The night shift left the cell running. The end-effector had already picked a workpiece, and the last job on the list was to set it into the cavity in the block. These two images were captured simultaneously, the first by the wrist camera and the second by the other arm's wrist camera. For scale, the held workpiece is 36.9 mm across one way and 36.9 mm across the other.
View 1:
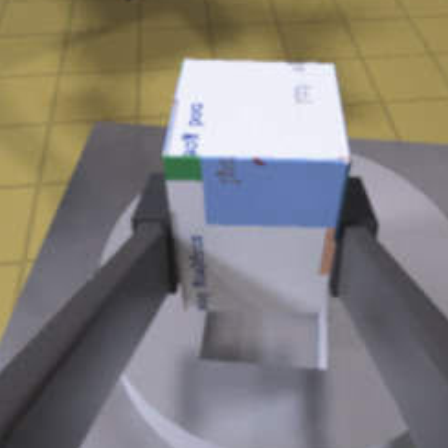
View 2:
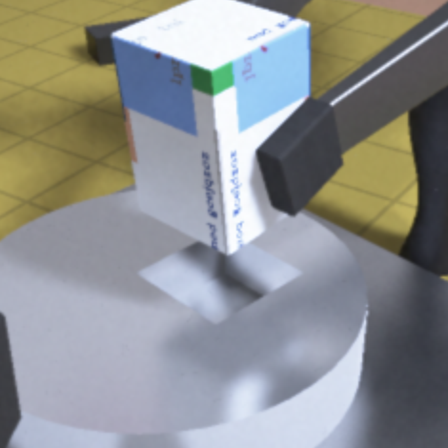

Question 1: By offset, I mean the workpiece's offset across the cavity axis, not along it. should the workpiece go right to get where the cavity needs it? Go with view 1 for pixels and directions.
yes
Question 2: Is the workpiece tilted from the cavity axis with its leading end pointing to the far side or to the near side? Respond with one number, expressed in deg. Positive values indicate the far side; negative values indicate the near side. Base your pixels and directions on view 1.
-3.2
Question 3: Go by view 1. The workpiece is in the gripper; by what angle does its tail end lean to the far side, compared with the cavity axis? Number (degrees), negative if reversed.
3.2
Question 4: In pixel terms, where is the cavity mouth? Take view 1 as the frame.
x=266, y=308
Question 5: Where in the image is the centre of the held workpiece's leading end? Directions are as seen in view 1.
x=254, y=259
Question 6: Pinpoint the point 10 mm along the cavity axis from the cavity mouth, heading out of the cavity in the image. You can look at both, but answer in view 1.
x=267, y=292
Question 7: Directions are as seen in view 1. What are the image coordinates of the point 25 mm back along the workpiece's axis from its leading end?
x=255, y=197
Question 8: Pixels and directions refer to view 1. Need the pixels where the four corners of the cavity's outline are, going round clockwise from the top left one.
x=215, y=257, x=325, y=264, x=327, y=369, x=199, y=359
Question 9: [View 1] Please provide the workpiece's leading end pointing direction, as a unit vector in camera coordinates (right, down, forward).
[-0.03, 0.69, 0.73]
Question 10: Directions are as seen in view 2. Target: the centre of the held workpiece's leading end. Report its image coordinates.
x=225, y=206
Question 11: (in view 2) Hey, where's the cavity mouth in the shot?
x=219, y=272
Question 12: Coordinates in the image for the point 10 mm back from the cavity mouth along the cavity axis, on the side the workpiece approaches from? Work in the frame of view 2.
x=218, y=247
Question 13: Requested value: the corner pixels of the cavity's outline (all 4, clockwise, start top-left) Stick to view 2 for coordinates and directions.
x=135, y=272, x=223, y=228, x=303, y=272, x=216, y=324
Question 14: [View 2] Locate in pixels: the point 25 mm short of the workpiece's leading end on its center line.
x=219, y=130
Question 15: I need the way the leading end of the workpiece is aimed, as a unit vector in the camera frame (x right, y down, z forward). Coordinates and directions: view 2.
[0.03, 0.71, 0.71]
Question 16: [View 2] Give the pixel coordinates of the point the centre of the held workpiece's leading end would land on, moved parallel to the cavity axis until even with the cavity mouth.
x=228, y=278
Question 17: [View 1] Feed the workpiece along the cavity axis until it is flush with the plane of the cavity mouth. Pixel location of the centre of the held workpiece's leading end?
x=252, y=307
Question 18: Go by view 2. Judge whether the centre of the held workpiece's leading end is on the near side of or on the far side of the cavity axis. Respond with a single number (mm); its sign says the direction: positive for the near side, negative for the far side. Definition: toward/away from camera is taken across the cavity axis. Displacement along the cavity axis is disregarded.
4
